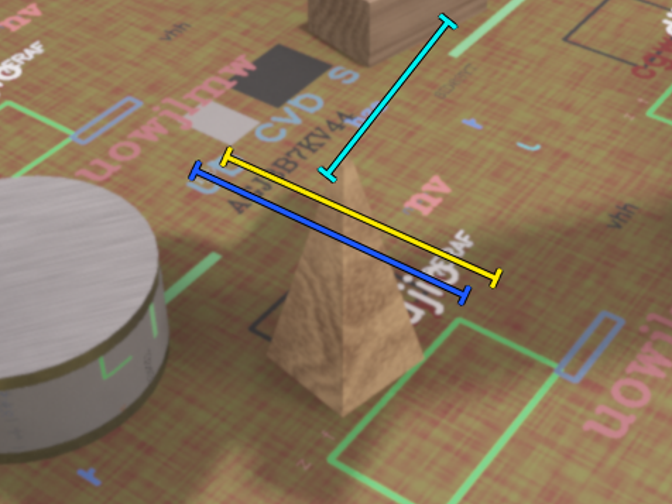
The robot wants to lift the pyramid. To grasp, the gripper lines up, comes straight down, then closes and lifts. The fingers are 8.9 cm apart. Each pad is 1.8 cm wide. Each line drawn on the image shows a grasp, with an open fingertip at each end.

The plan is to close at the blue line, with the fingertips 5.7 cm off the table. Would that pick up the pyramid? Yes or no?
Yes
